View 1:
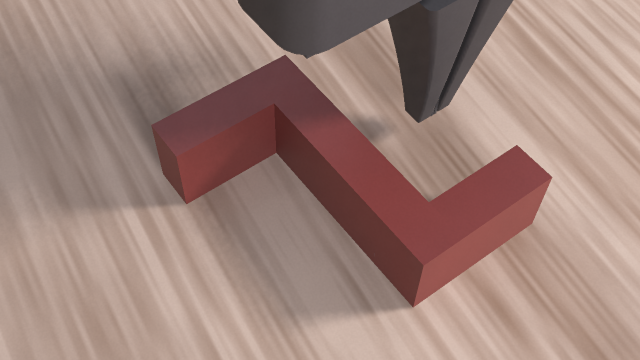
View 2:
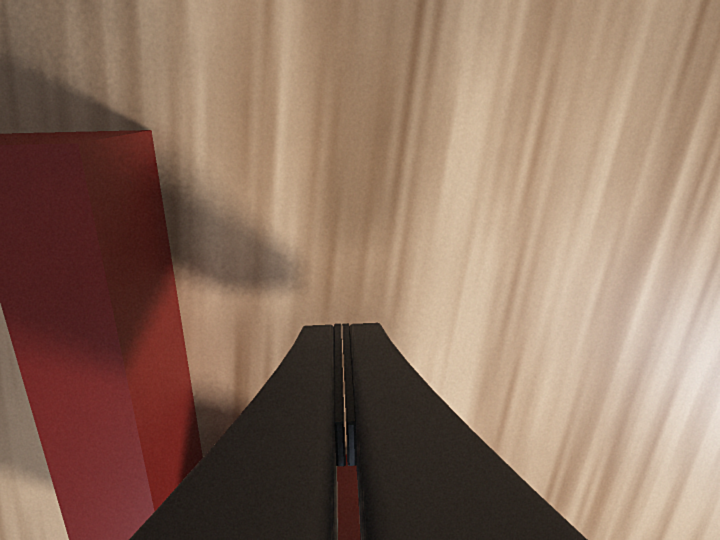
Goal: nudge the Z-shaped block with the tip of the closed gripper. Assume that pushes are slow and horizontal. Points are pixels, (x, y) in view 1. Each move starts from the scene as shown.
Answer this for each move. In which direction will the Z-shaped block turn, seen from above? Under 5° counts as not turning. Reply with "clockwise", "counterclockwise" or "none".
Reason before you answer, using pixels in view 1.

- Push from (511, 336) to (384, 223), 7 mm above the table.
Center of mass: (346, 175)
The line of the push goes through the center of mass.
That leaves almost no lever to turn it.
Answer: none

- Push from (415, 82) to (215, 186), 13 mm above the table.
Center of mass: (346, 175)
Looking along the push, its line passes 23 mm right of the center of mass.
Pushing on the right turns it counterclockwise.
Answer: counterclockwise
